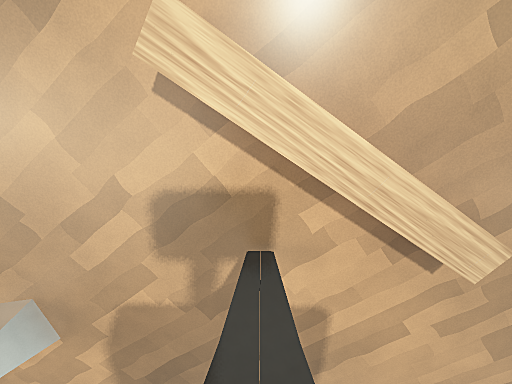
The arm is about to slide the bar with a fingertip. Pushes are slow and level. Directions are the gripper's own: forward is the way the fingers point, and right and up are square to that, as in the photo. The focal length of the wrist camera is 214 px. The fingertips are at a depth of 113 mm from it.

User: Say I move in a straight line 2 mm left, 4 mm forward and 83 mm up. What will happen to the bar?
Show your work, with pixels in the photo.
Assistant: The push goes from (260, 254) to (257, 78).
In the photo, it goes mostly up.
The center of mass is at (342, 162).
The push's line passes left of the center of mass.
Pushing up, left of the center of mass, turns it clockwise.
Answer: It slides, and turns clockwise by about 15° (seen from above).

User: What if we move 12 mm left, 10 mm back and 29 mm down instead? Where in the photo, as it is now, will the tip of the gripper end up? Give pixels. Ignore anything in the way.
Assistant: (237, 311)
